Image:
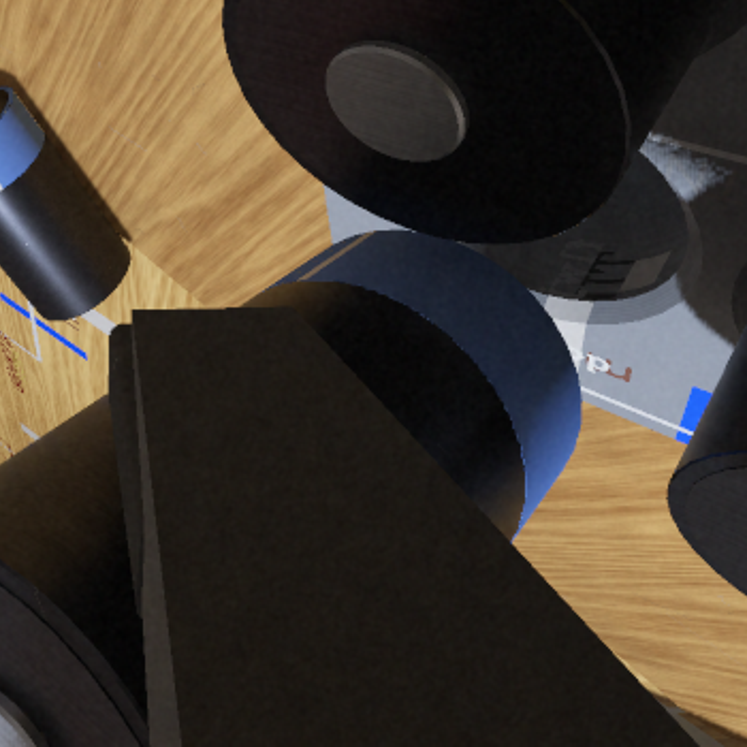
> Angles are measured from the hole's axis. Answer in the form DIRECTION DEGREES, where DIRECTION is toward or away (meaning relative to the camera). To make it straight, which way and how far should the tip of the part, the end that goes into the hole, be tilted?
toward 26.9
